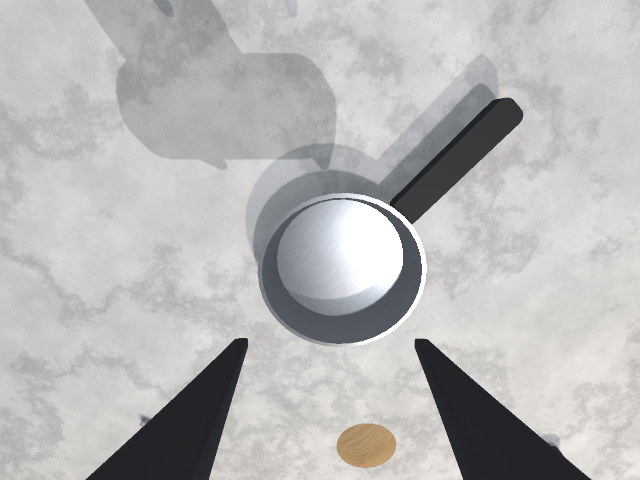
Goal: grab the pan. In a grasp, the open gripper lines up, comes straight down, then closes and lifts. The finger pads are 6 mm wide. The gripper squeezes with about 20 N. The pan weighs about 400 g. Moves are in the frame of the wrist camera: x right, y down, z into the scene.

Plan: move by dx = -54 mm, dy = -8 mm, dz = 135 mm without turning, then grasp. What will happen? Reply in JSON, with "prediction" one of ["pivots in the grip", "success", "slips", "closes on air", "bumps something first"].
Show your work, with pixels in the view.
Open fingertips: [217, 283] and [303, 283]
Their height above the table: 29 mm
Way in: clear.
The fingers overlap it by 6 mm from their tips.
Width at the pads: 5 mm
Once gripped, the pads press on it about 10° from head-on.
Weight: about 400 g
Center of mass: [347, 257], 73 mm horizontally from the middle of where it's gripped
That's more twist than the pads can resist.
Answer: {"prediction": "pivots in the grip"}

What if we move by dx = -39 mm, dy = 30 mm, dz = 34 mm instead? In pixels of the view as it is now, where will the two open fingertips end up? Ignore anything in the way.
[188, 378] and [322, 379]

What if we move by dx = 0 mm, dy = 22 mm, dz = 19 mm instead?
[256, 376] and [403, 376]
